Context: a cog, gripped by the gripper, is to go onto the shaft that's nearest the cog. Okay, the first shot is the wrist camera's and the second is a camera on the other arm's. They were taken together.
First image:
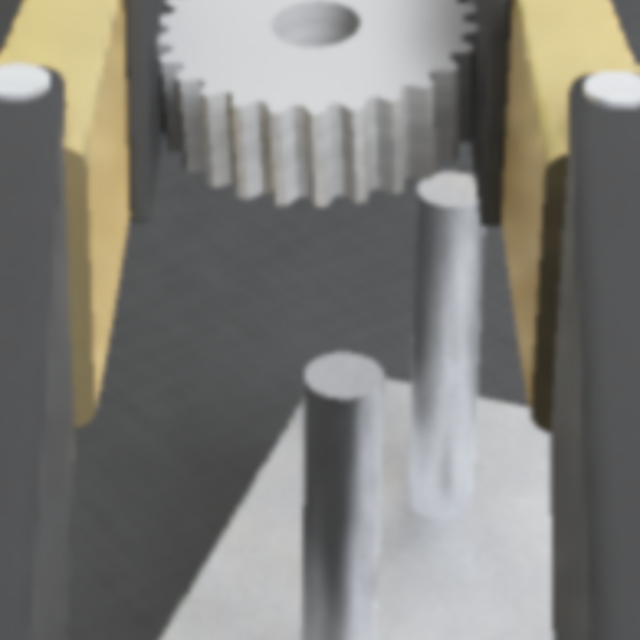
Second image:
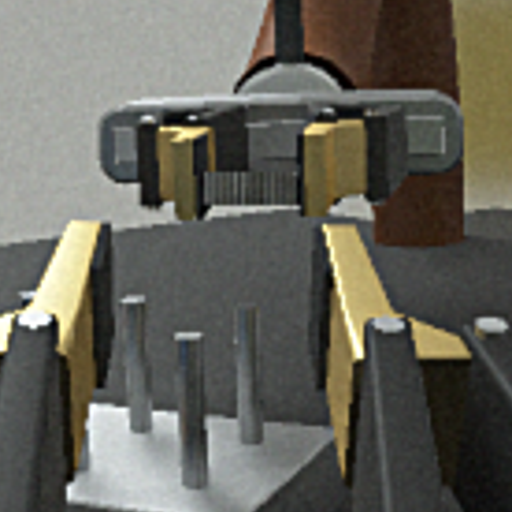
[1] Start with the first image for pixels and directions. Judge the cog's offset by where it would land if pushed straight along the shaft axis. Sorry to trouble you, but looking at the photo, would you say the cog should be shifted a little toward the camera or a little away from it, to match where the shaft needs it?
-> away
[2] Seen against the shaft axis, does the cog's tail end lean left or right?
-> Left
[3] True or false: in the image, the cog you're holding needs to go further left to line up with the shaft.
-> False
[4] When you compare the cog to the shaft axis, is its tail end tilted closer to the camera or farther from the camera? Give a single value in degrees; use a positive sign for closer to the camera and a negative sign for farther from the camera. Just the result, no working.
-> 5.6
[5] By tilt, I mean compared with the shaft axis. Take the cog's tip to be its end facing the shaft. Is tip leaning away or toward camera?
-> away
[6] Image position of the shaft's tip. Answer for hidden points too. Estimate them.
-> [344, 375]
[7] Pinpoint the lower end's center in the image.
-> [320, 113]
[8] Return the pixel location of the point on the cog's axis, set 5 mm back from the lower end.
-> [317, 64]
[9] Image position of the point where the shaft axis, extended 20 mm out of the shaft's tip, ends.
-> [348, 186]
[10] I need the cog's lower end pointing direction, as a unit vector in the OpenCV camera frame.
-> [0.04, 0.86, 0.51]
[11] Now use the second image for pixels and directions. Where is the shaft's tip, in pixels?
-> [245, 305]
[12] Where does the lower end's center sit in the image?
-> [251, 204]
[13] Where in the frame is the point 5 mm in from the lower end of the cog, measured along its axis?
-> [251, 186]
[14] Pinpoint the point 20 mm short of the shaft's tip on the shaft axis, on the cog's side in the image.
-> [242, 235]
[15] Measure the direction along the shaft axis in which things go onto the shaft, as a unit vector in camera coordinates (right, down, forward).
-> [0.05, 0.98, 0.18]
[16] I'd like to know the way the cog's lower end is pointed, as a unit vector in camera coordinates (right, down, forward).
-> [-0.02, 1.00, 0.09]
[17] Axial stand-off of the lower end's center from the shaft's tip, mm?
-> 28 mm
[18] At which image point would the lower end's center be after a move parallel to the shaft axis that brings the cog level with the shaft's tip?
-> [255, 304]
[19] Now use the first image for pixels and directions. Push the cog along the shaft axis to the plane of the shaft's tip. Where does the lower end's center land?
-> [316, 385]
